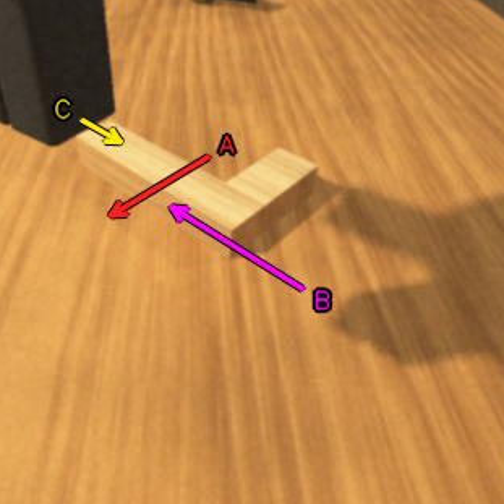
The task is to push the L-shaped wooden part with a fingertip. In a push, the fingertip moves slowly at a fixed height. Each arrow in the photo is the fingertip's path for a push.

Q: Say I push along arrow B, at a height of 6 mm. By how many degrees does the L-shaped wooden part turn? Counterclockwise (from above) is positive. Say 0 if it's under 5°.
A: -21

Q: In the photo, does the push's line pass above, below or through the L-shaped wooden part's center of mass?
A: Below it

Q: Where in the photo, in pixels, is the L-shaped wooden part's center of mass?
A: (192, 183)

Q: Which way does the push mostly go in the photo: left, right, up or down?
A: left

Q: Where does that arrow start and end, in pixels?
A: From (301, 288) to (172, 207)
